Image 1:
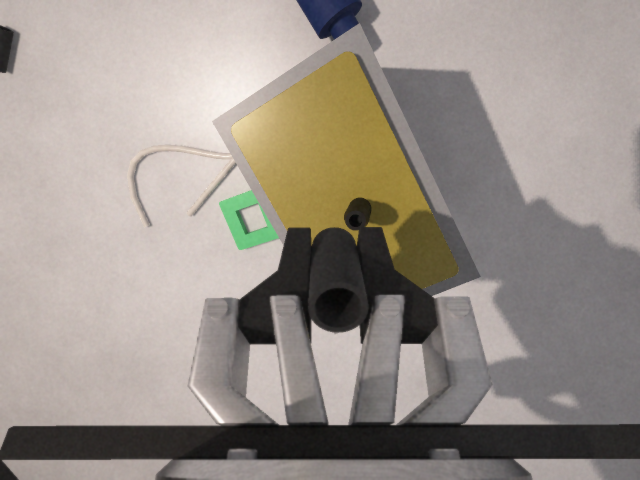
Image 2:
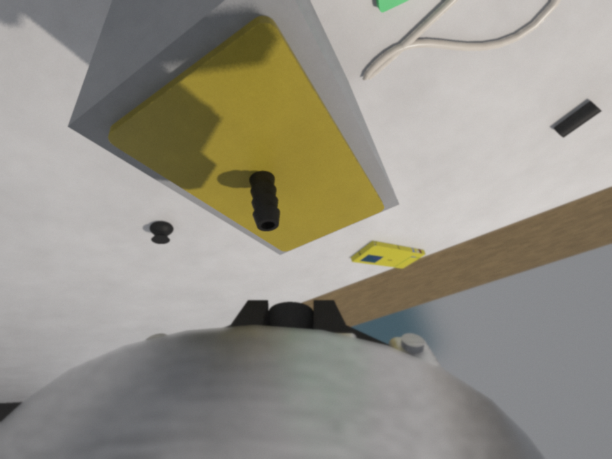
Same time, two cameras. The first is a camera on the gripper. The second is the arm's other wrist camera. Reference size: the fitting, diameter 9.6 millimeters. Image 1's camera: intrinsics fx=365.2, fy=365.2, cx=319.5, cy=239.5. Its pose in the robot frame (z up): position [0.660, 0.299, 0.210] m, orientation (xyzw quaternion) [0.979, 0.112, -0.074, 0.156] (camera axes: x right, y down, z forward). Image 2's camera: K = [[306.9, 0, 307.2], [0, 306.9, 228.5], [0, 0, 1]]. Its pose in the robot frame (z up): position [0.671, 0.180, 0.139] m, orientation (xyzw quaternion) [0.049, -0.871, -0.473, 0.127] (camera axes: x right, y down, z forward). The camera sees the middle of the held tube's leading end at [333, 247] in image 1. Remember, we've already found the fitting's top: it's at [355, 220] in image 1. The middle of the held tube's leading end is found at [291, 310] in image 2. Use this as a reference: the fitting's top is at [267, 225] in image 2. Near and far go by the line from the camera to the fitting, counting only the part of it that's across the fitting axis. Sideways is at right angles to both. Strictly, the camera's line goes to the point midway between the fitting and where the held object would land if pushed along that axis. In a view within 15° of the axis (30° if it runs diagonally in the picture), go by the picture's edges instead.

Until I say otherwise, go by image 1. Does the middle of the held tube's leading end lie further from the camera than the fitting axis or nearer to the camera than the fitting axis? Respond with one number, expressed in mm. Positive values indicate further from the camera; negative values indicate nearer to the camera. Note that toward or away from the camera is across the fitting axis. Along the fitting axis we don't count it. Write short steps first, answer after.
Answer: Image 1: leading end at [333, 247], fitting at [355, 220]
Image 2: leading end at [291, 310], fitting at [267, 225]
Let g be the gap along the axis, d the offset away from image 1's camera, and s the offset to the right in image 1
s ≈ -3.0 mm
In image 1 it looks 9.2 mm out along the axis: 0.25 g + 0.97 d + 0.04 s = 9.2
In image 2 it looks 25.0 mm out along the axis: 0.84 g - 0.52 d - 0.18 s = 25.0
Solving: g = 30.2 mm, d = 1.8 mm
Answer: 1.8
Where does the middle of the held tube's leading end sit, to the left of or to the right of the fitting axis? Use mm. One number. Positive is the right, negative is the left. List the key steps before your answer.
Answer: Leading end at [333, 247], fitting at [355, 220]
Gap along the axis ≈ 30.3 mm
Pushed straight on, it lands at [345, 221]
Its miss has a component of 8.4 px to the left
Scale that way ≈ 2.76 px/mm
Offset = 8.4 / 2.76 = 3.0 mm
Answer: -3.0
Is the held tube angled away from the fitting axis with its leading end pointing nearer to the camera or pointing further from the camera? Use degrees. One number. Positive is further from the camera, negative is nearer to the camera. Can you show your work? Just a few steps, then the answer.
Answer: Leading end at [333, 247]
30 mm back along its center line: [338, 307]
If it were straight, that would be at [313, 291]
The difference has a component of 6.0 px further from the camera
At about 4.26 px/mm, that's 6.0 / 4.26 = 1.4 mm
Its back end leans asin(1.4 / 30) = 3° that way, so its leading end points nearer to the camera
Answer: -3
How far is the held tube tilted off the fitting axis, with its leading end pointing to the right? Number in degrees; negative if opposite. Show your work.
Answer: Leading end at [333, 247]
30 mm back along its center line: [338, 307]
If it were straight, that would be at [313, 291]
The difference has a component of 29.1 px to the right
At about 4.78 px/mm, that's 29.1 / 4.78 = 6.1 mm
Its back end leans asin(6.1 / 30) = 12° that way, so its leading end points to the left
Answer: -12
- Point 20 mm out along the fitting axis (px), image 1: [349, 236]
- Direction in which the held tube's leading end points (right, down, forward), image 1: [0.01, -0.40, 0.92]
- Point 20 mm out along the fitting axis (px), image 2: [275, 280]
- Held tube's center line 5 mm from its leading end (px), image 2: [290, 328]
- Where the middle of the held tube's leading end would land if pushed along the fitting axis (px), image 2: [278, 223]
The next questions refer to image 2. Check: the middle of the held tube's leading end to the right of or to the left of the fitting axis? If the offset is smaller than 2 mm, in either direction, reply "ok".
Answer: Right
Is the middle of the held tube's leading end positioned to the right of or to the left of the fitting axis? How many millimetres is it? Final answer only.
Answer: Right, 3.4 mm
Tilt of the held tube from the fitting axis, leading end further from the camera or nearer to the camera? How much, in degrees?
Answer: Further, 7°
